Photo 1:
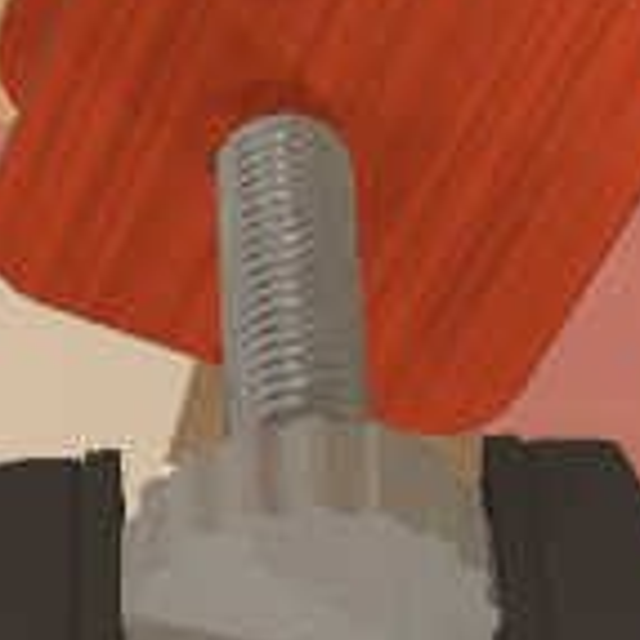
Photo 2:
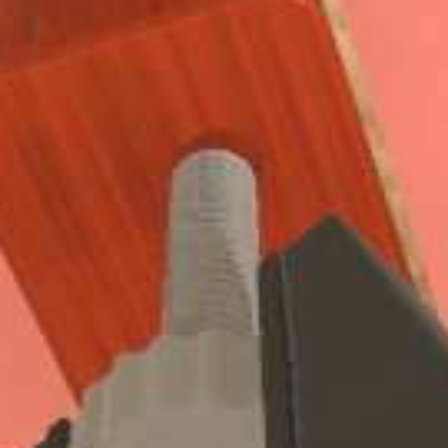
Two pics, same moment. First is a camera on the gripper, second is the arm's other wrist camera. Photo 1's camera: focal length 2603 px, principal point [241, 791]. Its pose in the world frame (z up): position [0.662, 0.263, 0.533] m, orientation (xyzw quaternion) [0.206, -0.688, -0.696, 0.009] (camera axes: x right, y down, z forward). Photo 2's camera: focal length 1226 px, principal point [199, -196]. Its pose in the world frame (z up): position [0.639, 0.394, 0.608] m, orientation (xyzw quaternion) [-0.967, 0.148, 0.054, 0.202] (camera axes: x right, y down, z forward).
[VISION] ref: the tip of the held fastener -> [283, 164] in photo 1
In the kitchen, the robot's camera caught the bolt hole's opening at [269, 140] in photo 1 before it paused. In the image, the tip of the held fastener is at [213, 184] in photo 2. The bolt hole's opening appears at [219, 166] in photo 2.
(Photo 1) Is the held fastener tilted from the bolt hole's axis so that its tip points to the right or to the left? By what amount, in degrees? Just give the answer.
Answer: 1 degree right

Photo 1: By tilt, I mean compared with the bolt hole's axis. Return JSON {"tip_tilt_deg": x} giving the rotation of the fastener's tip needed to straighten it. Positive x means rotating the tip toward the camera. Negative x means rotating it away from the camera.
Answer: {"tip_tilt_deg": -8}

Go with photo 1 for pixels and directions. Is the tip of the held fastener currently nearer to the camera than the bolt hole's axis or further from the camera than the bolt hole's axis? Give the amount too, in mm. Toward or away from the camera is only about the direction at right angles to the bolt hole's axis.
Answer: 0.4 mm further
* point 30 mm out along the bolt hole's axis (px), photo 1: [289, 444]
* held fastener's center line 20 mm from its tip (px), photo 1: [297, 403]
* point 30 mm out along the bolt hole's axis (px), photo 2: [260, 441]
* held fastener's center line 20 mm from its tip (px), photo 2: [212, 336]
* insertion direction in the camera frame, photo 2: [-0.08, -0.38, 0.92]
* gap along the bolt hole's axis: 2.3 mm
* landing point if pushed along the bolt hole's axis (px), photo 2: [211, 168]
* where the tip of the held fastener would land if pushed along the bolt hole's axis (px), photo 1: [282, 144]

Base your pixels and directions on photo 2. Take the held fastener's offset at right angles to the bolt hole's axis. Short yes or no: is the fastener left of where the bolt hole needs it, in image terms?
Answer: Yes

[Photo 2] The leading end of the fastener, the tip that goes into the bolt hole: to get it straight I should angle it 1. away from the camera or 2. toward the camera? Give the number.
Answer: 2

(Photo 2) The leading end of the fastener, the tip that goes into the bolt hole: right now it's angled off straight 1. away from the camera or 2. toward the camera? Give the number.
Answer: 1
